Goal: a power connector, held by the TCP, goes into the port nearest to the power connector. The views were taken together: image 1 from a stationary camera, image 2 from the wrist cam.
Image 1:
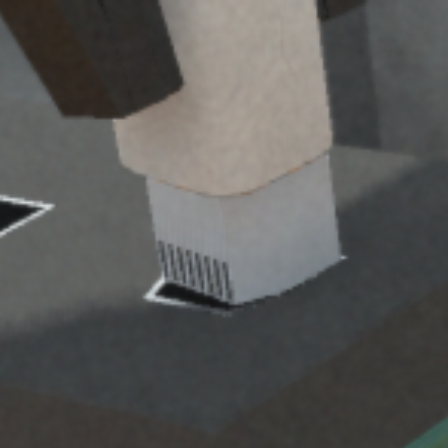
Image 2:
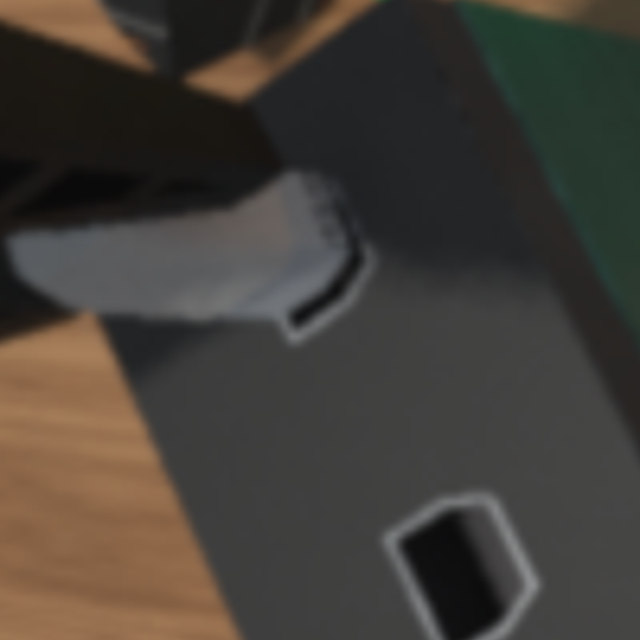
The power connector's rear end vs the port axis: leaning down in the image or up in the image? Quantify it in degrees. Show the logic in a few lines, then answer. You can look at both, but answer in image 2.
Tip at (298, 240)
20 mm back along its center line: (158, 221)
If it were straight, that would be at (169, 241)
The difference has a component of 19.3 px up in the image
At about 10.7 px/mm, that's 19.3 / 10.7 = 1.8 mm
Its rear end leans asin(1.8 / 20) = 5° that way, so its tip points down in the image
Final answer: Up, 5°
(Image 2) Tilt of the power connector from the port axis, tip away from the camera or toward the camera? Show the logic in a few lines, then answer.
If it were straight, the power connector would be seen about 35° from end-on
It's seen about 40° from end-on
Its rear end leans 40 - 35 = 5° away from the camera, so its tip points toward the camera
Final answer: Toward
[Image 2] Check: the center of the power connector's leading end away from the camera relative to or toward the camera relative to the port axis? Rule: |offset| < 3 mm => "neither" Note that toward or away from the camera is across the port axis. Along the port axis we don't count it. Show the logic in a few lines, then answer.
Image 2: tip at (298, 240), port at (308, 252)
Image 1: tip at (244, 269), port at (236, 276)
Let g be the gap along the axis, d the offset away from image 2's camera, and s the offset downward in image 2
s ≈ -1.3 mm
In image 2 it looks 1.0 mm out along the axis: 0.58 g + 0.82 d = 1.0
In image 1 it looks 0.4 mm out along the axis: 0.93 g + 0.07 d + 0.37 s = 0.4
Solving: g = 0.9 mm, d = 0.6 mm
Final answer: neither
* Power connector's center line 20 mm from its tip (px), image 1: (211, 48)
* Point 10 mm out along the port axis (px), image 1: (209, 168)
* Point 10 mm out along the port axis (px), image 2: (248, 253)
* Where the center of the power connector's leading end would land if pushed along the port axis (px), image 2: (304, 240)
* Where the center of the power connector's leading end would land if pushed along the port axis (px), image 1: (247, 279)
